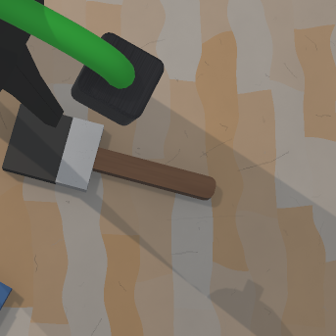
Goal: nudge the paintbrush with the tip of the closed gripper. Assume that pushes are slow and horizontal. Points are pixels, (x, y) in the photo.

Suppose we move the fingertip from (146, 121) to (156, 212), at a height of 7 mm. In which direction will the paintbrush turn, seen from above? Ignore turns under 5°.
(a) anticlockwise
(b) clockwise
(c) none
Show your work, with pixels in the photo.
In the photo, it goes mostly down.
The center of mass is at (89, 157).
The push's line passes right of the center of mass.
Pushing down, right of the center of mass, turns it clockwise.
Answer: b
